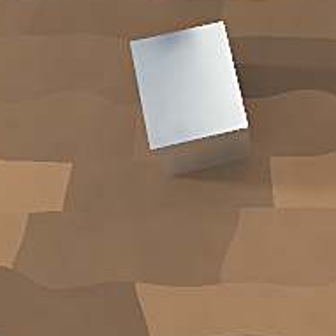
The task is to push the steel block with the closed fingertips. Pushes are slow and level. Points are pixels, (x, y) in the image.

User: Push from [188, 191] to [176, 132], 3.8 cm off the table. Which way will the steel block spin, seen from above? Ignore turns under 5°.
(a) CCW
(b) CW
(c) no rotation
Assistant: b
